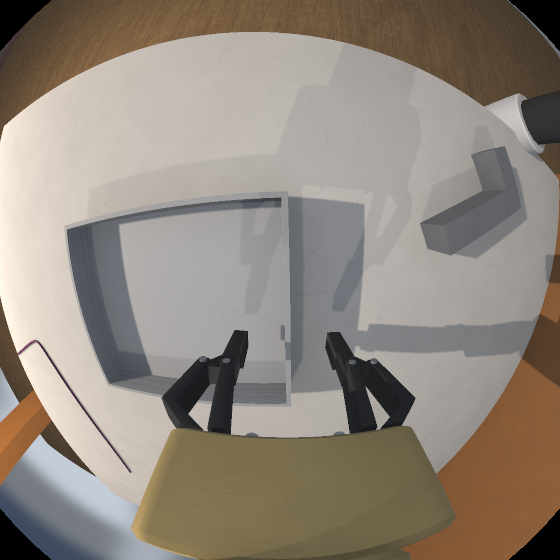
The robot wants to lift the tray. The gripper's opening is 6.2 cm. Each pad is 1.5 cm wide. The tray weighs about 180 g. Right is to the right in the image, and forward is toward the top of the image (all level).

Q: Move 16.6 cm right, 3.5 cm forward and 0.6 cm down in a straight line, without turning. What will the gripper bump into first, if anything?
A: The tray
